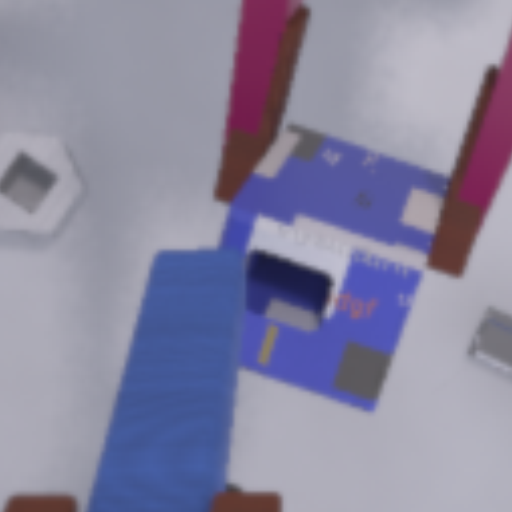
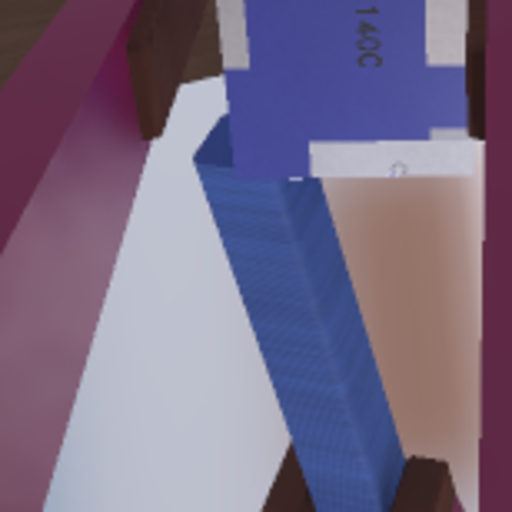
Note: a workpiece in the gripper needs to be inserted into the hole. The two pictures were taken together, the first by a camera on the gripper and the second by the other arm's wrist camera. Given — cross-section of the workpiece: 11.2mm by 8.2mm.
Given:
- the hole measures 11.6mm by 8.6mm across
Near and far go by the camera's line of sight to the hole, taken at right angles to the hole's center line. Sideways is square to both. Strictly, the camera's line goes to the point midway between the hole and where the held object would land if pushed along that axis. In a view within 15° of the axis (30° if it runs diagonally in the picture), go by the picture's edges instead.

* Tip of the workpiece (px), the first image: (200, 279)
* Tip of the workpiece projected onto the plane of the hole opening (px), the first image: (204, 272)
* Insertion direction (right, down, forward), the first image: [0.15, -0.39, 0.91]
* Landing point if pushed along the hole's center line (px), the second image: (246, 124)
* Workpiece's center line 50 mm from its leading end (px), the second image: (346, 440)
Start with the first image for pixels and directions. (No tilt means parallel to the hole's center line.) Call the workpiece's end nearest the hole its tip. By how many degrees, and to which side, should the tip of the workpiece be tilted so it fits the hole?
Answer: 10° to the right
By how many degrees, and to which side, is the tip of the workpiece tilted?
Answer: 10° to the left
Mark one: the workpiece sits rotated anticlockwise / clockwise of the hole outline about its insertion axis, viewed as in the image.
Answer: anticlockwise
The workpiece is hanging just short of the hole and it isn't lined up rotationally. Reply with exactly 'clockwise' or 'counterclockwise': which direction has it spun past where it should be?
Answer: counterclockwise
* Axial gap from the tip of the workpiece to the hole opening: 2.3 mm
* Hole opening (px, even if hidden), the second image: (334, 131)
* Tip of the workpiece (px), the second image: (248, 140)
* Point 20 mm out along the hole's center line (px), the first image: (249, 357)
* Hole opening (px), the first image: (283, 290)
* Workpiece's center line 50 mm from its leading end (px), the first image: (157, 509)
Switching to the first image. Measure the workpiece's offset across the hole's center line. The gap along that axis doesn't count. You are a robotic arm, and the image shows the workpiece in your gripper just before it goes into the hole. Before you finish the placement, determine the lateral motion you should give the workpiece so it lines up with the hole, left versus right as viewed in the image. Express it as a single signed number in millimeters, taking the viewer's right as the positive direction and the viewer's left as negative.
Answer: +9.6 mm
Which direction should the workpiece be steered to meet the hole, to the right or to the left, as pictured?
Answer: It should be steered to the right.
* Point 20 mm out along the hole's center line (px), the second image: (343, 265)
